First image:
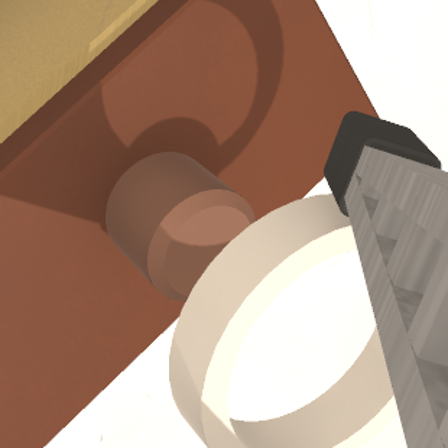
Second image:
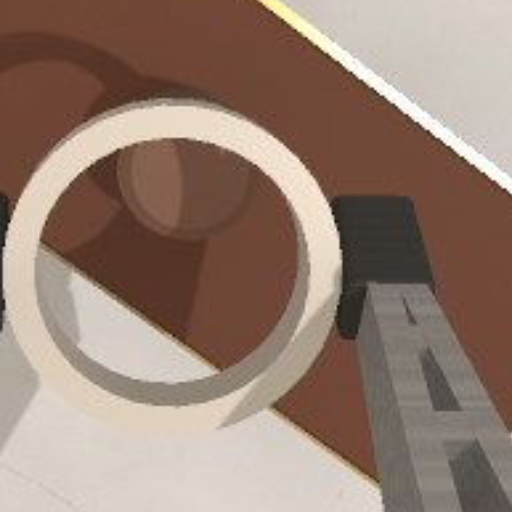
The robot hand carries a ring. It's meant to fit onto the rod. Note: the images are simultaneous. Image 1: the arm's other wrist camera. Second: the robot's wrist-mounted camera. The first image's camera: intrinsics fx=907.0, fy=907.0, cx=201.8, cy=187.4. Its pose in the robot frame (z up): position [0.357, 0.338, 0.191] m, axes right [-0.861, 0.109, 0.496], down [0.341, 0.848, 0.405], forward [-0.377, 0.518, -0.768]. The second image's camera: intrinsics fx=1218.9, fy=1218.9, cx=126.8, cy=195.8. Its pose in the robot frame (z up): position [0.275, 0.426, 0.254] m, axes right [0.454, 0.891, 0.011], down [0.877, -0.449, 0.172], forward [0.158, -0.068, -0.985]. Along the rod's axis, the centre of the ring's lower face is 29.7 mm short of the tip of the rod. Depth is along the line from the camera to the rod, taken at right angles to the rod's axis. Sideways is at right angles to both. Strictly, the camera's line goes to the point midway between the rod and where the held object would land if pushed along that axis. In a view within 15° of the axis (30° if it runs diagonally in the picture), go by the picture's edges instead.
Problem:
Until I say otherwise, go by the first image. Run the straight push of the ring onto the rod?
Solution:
Not yet. Move the ring 7 mm away from the camera. Then guide it straight on.
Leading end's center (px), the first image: (294, 323)
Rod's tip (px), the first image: (209, 252)
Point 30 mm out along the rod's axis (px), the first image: (318, 351)
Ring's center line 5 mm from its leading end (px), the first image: (316, 343)
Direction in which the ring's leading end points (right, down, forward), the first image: [-0.50, -0.41, 0.77]
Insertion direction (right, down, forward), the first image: [-0.50, -0.41, 0.77]
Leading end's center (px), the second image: (168, 258)
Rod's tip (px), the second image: (190, 171)
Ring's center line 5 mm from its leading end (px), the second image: (170, 267)
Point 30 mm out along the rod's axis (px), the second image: (205, 209)
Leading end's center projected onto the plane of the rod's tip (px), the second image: (159, 212)
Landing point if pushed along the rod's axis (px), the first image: (187, 226)
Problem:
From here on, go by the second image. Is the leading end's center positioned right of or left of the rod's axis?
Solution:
Left
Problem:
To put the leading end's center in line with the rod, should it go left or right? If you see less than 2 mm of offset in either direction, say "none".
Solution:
Right
